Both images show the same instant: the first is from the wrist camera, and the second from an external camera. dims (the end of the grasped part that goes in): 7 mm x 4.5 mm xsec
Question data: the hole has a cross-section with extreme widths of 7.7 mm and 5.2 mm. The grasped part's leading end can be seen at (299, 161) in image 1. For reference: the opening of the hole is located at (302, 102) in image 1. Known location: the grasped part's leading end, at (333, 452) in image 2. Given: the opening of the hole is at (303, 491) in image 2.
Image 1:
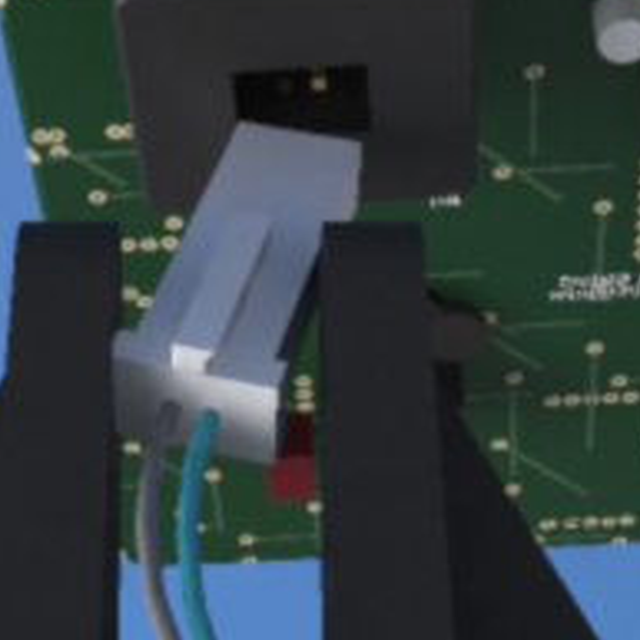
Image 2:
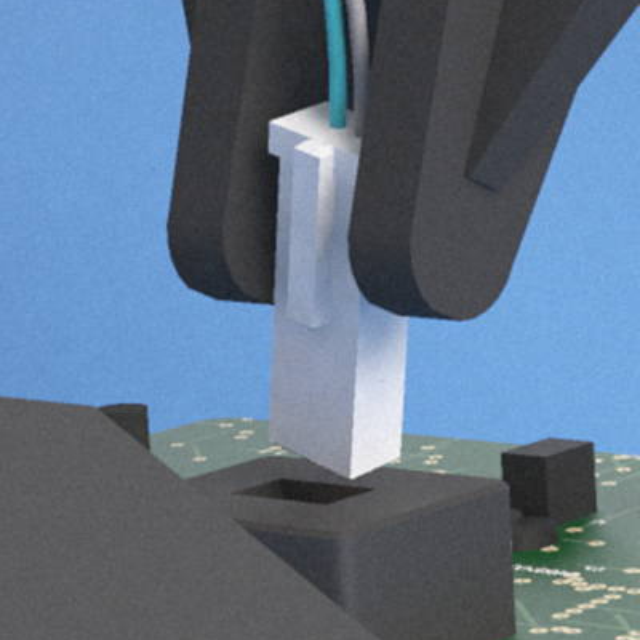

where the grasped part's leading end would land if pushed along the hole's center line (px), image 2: (335, 483)
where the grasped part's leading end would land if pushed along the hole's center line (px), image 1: (299, 138)
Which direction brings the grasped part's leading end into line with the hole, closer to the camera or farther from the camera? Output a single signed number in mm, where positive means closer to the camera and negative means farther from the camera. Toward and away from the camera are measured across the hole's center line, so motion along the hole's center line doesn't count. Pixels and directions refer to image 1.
2.8
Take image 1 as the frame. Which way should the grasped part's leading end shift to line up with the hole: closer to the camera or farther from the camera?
closer
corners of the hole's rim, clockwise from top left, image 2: (229, 493), (281, 478), (378, 488), (326, 504)
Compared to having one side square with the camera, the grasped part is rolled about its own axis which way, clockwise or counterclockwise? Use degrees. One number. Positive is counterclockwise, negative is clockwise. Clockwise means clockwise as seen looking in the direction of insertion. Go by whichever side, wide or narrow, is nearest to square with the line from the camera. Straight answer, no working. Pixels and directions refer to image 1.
17
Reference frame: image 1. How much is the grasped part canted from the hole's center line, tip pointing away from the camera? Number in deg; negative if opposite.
9
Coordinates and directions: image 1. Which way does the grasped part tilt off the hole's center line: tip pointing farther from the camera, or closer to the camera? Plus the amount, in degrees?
farther, 9 deg
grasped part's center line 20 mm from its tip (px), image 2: (348, 158)
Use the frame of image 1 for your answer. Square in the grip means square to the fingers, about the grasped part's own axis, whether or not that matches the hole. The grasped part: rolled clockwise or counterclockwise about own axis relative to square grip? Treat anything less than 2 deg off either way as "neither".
neither
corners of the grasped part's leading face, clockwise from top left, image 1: (241, 119), (361, 139), (357, 203), (239, 182)
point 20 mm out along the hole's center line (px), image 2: (283, 173)
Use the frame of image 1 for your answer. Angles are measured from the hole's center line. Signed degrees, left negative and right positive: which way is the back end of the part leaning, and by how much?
-15°
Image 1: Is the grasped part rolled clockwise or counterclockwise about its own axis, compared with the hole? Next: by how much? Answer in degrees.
clockwise, 5 deg
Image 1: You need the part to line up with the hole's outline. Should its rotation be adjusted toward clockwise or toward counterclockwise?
It should be adjusted toward counterclockwise.
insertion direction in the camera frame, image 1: [0.00, -0.70, 0.71]
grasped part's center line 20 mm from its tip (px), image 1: (201, 386)
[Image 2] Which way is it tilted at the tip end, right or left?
left
